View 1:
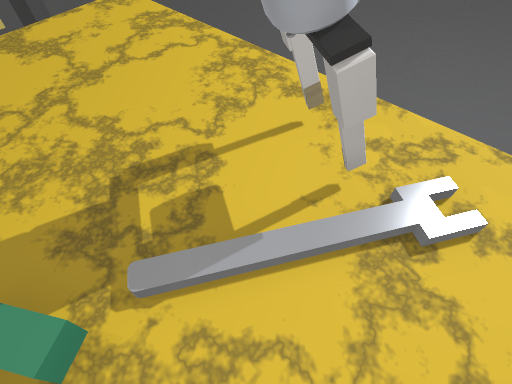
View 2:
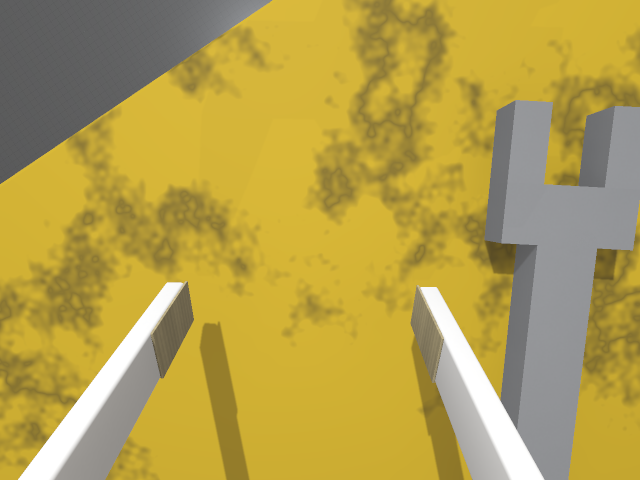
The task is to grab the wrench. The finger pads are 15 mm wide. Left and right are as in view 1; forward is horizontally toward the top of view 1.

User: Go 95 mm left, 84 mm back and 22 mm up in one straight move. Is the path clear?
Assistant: Yes.
